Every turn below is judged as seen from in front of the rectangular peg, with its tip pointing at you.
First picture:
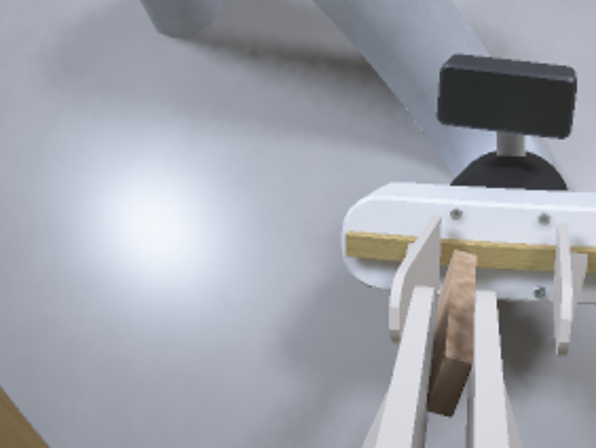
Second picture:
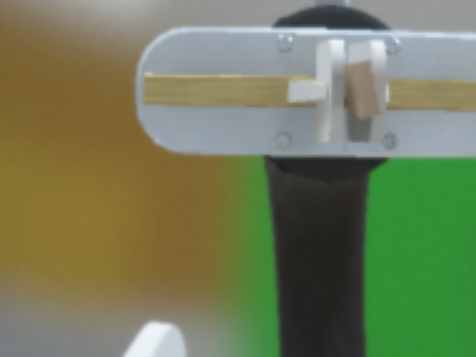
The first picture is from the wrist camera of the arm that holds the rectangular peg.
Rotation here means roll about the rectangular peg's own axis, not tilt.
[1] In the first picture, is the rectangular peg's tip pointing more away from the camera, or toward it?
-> away

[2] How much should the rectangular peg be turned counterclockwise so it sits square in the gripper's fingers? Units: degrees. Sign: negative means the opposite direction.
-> -13

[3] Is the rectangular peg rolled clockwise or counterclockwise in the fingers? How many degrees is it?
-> 13° counterclockwise

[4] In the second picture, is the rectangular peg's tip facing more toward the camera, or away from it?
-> toward
